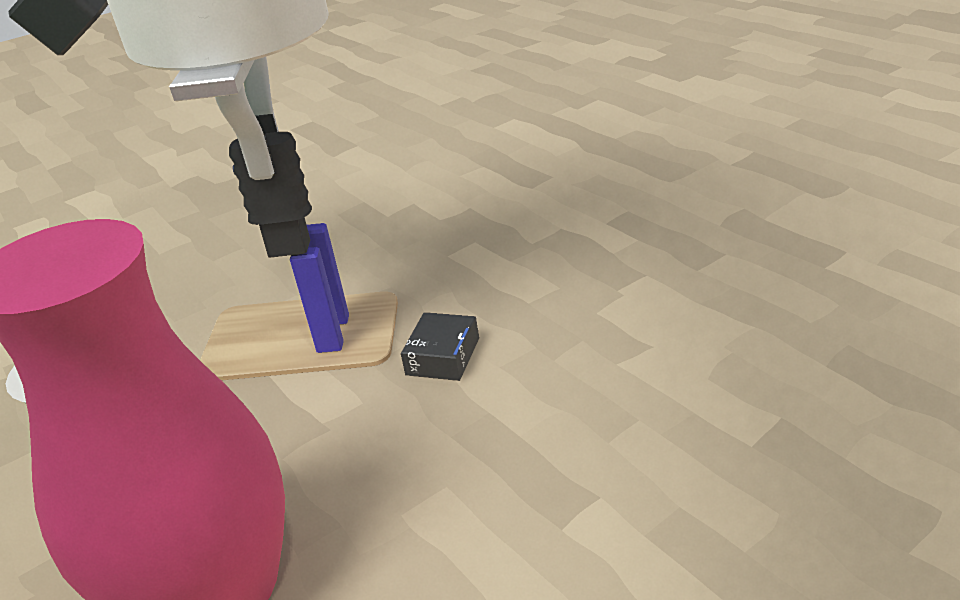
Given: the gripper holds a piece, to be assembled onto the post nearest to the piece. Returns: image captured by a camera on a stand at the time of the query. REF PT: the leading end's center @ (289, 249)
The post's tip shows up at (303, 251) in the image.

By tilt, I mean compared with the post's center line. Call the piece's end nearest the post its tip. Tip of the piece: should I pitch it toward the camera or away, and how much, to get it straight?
Away, 4°
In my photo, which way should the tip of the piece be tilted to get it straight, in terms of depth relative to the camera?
Away from the camera
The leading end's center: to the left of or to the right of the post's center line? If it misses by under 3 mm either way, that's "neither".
left
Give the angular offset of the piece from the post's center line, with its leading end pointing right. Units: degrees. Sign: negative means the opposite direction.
-1
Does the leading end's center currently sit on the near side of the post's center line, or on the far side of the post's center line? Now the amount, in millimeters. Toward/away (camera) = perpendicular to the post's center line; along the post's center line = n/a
far side, 3.4 mm
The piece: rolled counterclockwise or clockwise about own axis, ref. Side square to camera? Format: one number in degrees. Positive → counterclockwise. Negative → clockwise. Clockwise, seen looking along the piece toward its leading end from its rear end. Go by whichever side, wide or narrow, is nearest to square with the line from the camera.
-16
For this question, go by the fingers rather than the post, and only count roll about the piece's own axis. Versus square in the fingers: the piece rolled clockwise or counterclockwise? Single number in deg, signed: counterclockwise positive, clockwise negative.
0
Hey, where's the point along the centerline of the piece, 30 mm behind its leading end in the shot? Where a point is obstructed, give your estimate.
(273, 186)
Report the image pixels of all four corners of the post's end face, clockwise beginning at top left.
(293, 249), (316, 246), (314, 254), (291, 256)
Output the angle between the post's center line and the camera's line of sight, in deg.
61 deg
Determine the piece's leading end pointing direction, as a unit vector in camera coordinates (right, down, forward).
[0.11, 0.85, 0.51]
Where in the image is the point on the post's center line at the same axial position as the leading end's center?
(303, 249)
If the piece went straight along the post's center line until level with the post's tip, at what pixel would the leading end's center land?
(290, 251)
